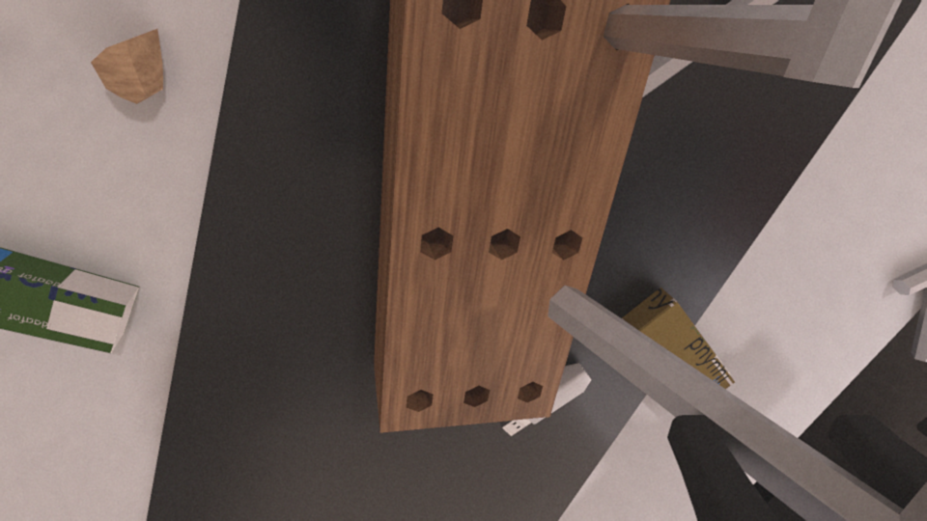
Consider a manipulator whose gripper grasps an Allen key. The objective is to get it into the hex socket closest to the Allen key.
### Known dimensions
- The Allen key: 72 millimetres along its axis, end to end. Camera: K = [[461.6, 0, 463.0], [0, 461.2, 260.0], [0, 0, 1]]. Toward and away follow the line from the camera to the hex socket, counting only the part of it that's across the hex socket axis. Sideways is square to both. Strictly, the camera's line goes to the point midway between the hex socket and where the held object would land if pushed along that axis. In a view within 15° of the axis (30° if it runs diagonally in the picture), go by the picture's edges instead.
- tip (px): [560, 301]
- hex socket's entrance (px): [504, 244]
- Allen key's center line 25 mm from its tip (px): [649, 365]
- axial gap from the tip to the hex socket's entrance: 30.0 mm
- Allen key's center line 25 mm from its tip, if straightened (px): [615, 374]
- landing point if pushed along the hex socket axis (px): [518, 244]
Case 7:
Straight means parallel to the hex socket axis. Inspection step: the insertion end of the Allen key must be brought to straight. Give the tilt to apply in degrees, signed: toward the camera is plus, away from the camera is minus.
-12°
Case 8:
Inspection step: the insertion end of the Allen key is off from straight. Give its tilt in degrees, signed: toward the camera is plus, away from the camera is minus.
12°
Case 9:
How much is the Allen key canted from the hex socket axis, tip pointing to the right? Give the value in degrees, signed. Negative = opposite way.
-15
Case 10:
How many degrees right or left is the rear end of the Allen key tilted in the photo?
15° right.
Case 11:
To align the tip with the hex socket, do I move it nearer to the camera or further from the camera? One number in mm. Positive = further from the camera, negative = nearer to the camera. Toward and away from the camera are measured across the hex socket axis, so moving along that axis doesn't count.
-2.6
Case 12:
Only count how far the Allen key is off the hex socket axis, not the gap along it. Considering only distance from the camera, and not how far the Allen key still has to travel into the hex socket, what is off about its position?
It is too far from the camera
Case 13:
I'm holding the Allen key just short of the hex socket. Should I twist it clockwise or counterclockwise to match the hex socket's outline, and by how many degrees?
Clockwise, 7 degrees.
